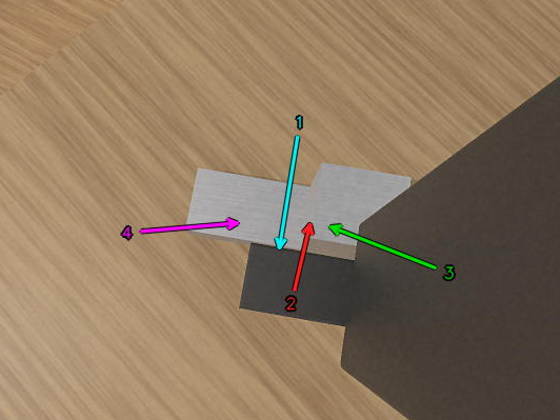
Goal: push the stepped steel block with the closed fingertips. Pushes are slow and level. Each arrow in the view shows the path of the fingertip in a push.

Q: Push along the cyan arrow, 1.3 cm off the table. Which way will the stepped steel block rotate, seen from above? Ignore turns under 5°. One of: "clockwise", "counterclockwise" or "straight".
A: counterclockwise
